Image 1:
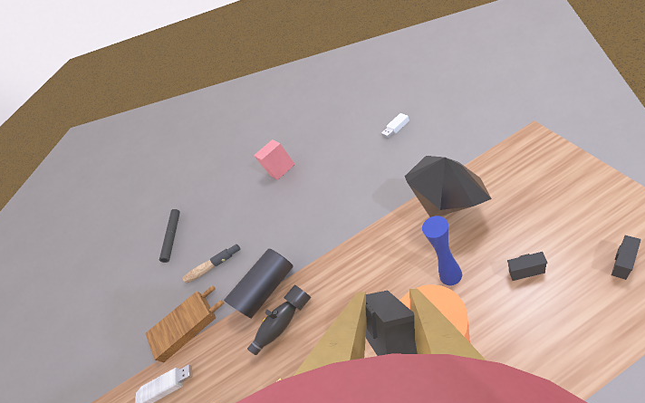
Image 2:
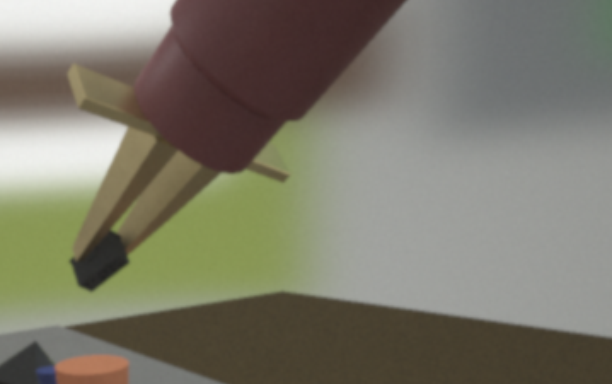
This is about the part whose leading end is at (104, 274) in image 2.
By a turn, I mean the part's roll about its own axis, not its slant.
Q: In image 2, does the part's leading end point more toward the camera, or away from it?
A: toward
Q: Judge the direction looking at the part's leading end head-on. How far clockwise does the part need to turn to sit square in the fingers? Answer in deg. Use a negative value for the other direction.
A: -18
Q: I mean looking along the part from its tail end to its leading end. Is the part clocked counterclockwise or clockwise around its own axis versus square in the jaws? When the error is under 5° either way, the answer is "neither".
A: counterclockwise
